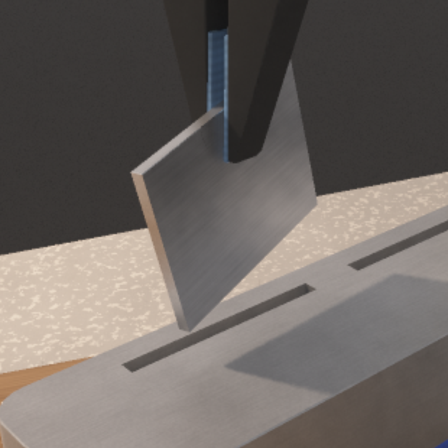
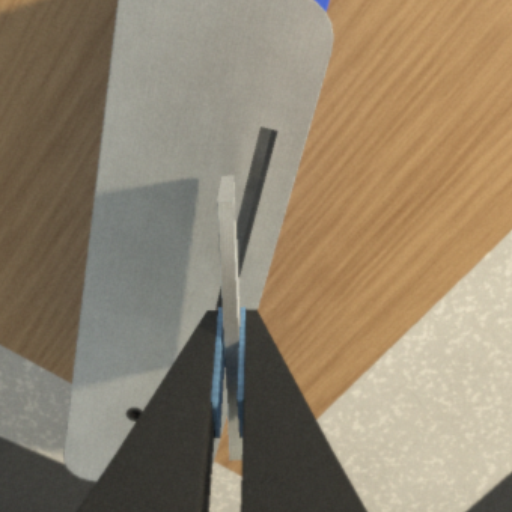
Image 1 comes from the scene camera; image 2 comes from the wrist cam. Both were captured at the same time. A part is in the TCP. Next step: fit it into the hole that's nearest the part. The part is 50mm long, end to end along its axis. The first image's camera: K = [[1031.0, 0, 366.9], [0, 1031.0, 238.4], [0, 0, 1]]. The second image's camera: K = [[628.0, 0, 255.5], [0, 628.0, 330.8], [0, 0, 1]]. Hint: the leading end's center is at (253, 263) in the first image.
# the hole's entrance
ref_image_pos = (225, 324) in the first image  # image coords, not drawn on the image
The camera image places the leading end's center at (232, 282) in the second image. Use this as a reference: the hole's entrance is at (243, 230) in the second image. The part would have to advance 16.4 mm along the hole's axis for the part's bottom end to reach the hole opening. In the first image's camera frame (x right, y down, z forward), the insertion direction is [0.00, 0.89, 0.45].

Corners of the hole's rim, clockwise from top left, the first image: (121, 364), (305, 283), (316, 289), (131, 372)
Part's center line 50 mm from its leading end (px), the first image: (216, 109)
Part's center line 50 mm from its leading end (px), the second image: (231, 340)
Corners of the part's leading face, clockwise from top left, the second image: (221, 175), (234, 175), (242, 377), (231, 377)
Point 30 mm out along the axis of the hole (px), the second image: (242, 271)
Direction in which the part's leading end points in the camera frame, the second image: [-0.03, -0.34, 0.94]
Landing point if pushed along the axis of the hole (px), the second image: (233, 259)
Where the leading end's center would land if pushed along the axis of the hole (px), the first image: (256, 312)

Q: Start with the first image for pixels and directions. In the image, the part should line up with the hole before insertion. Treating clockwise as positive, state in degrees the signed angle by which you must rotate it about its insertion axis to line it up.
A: +15°

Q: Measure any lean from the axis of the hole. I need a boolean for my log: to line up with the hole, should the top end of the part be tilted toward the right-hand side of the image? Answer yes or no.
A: yes

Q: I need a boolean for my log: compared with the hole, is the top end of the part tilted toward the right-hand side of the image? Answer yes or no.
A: no

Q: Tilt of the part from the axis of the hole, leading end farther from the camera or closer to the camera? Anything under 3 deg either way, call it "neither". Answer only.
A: Farther

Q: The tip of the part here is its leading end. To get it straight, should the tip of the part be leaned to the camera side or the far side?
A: Lean it 8° to the camera side.

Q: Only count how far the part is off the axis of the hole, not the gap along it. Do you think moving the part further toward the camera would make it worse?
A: No

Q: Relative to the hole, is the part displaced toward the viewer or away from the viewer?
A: Away from the viewer

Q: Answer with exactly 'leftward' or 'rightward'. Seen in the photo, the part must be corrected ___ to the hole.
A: leftward

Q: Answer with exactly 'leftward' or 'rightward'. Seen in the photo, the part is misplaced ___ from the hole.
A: rightward
